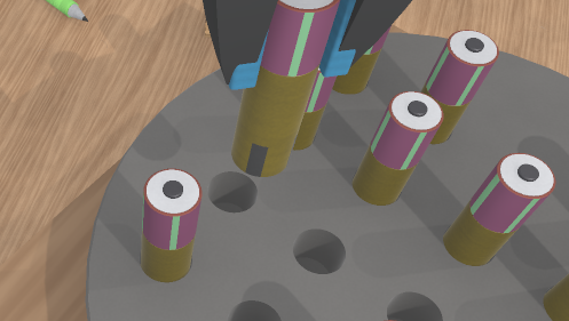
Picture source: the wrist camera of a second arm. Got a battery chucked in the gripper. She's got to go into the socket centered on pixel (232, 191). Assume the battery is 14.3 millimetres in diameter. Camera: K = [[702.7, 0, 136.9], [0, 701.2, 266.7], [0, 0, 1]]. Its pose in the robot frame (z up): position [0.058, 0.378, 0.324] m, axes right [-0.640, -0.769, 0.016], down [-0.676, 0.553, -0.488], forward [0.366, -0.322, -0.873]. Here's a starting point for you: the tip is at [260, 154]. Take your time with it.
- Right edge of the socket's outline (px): [257, 197]
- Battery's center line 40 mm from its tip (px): [293, 26]
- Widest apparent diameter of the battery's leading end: 59 px
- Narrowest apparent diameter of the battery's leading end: 45 px
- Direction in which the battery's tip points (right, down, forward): [-0.01, 0.49, 0.87]
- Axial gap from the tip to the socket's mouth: 37 mm
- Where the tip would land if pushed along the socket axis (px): [239, 233]
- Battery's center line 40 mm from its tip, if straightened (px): [294, 26]
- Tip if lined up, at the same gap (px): [251, 108]
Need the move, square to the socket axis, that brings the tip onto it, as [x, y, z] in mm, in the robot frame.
[11.9, -8.8, 0.0]
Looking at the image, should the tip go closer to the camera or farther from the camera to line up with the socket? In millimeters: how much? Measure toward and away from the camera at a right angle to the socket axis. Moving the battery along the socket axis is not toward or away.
Farther, 14 mm
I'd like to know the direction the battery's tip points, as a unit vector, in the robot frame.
[0.00, -0.01, -1.00]
